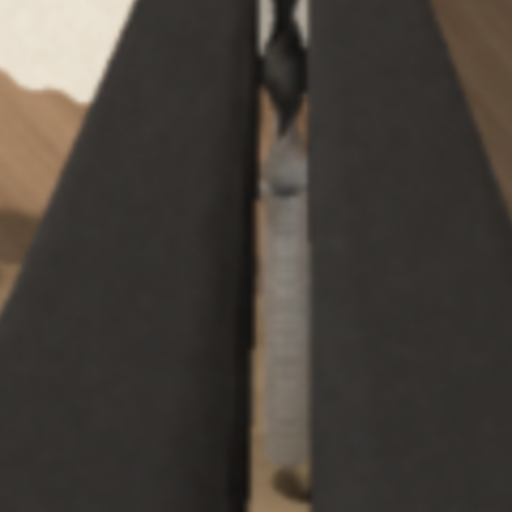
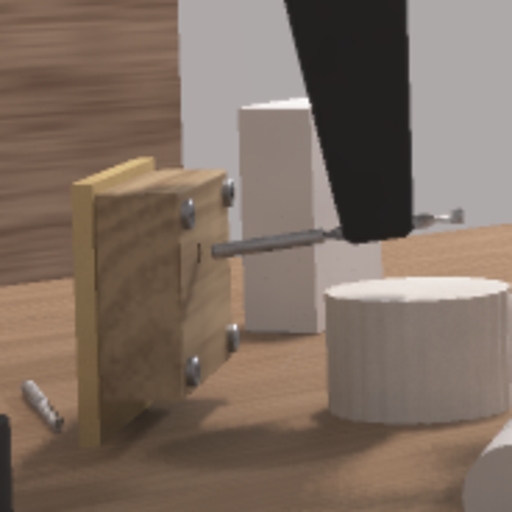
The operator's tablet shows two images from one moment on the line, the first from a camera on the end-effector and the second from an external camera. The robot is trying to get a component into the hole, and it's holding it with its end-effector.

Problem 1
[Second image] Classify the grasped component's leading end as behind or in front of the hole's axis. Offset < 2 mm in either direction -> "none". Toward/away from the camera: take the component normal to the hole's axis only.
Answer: none
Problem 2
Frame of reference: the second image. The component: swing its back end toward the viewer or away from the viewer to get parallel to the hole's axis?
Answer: toward
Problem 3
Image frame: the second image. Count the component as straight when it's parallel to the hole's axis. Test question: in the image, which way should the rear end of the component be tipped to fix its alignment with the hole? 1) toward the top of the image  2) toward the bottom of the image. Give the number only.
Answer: 2
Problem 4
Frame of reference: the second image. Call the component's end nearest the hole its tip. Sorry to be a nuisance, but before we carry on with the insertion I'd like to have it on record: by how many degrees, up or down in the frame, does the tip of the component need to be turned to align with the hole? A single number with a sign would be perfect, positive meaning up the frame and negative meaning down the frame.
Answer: +7.2°
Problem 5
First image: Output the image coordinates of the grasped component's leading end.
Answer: x=288, y=455
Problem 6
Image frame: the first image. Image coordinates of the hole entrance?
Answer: x=300, y=484
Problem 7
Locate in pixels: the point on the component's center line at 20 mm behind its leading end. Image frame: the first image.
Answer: x=285, y=251
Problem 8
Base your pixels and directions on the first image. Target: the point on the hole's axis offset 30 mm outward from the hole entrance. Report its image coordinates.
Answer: x=360, y=155
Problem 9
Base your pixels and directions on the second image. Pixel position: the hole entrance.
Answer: x=199, y=253
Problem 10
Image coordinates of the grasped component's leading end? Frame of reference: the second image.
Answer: x=211, y=252
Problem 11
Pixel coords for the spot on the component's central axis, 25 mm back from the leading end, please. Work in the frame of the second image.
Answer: x=319, y=236
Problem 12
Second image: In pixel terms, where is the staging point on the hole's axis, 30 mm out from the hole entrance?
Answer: x=328, y=250
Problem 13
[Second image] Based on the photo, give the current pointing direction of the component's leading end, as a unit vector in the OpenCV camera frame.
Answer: [-0.99, 0.14, -0.06]
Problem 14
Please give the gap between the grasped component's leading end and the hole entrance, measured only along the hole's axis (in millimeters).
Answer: 2.6
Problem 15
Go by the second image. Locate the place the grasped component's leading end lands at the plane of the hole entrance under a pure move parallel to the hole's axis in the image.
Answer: x=200, y=252
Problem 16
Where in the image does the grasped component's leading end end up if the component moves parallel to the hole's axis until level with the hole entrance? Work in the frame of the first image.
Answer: x=283, y=482
